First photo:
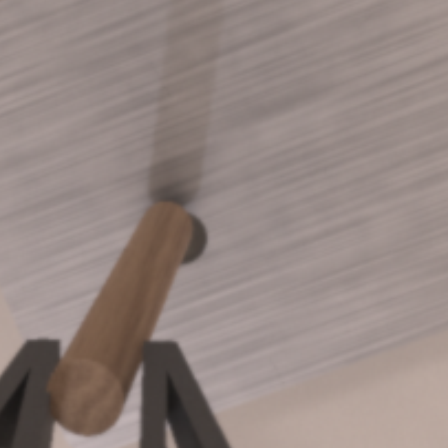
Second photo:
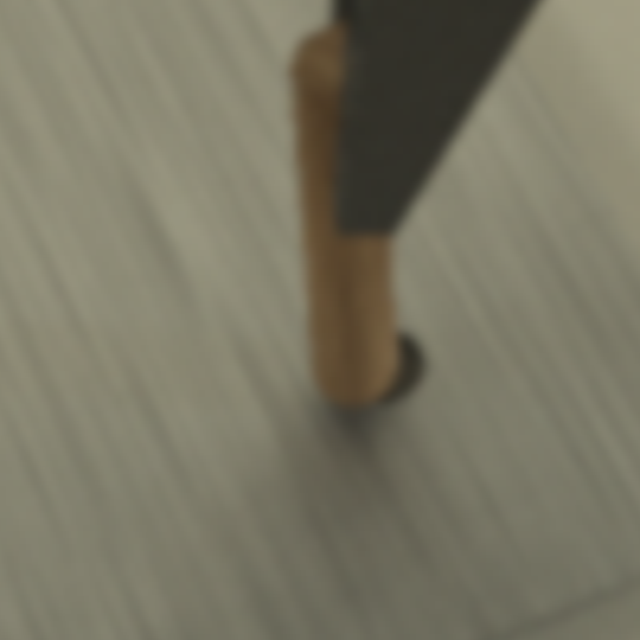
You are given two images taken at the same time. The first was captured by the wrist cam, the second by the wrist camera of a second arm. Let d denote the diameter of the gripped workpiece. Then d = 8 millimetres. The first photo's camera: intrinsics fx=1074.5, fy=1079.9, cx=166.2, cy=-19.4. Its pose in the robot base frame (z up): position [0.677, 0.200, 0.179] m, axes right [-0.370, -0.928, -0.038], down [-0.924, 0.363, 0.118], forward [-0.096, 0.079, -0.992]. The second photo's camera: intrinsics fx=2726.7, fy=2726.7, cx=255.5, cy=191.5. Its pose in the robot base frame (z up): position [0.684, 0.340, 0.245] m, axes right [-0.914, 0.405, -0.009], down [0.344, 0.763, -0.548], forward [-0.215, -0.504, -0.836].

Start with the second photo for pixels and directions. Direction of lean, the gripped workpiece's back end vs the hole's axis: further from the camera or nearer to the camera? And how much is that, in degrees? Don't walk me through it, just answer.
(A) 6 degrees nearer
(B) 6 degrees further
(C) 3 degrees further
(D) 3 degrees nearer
A
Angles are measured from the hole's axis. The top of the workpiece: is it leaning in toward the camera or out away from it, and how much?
In toward the camera, 6 degrees
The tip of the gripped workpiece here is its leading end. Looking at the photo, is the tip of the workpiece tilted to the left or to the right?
To the right.
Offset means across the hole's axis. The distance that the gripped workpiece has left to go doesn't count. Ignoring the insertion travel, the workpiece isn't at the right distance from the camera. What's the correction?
Move it farther from the camera.
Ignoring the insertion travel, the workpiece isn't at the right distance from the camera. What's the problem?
It's too close to the camera.
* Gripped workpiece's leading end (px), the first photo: (166, 227)
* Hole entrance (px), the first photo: (179, 237)
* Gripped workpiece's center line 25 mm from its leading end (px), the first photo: (138, 285)
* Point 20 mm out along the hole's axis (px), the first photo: (175, 289)
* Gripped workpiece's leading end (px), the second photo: (353, 366)
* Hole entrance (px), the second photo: (380, 364)
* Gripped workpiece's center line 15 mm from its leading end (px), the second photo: (350, 300)
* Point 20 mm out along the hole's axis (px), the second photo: (386, 254)
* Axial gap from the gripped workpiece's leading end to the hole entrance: 3.2 mm
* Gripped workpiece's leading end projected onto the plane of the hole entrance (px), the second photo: (352, 383)
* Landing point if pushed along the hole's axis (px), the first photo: (167, 220)
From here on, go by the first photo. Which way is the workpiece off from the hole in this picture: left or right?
left
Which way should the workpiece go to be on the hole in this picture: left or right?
right
